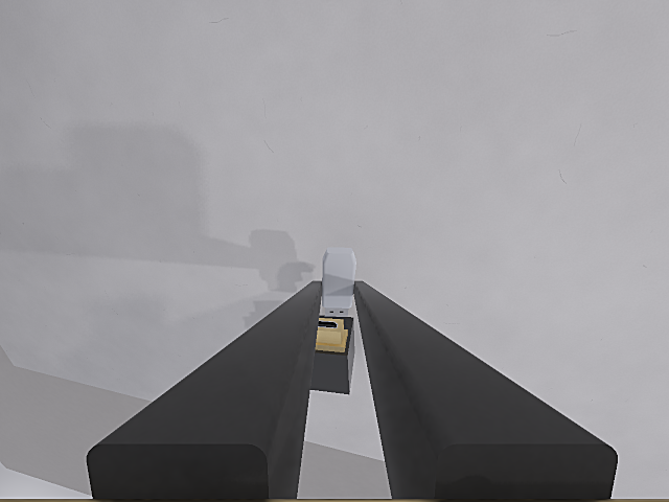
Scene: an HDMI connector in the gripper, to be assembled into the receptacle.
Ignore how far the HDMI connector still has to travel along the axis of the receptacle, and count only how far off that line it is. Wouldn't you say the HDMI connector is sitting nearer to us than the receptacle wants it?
Yes
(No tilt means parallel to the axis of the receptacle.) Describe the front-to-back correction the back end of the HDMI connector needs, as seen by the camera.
Leaning away from the camera
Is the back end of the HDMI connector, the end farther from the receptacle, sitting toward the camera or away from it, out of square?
Toward the camera
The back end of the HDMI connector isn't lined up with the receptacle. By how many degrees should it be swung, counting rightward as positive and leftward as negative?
-5°
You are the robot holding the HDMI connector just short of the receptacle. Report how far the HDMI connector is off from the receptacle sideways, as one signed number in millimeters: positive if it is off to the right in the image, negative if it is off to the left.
+7.1 mm
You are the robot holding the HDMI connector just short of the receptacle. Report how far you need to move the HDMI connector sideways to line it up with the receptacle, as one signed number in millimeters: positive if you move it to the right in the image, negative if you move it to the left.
-7.1 mm
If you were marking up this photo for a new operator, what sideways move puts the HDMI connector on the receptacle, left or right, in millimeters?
Left, 7.1 mm
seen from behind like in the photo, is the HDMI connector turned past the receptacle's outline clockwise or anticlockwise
anticlockwise
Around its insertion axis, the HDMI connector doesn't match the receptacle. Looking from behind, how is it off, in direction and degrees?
Counter-clockwise by 10°
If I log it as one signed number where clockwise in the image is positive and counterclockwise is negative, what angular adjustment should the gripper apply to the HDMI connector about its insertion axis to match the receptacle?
10°
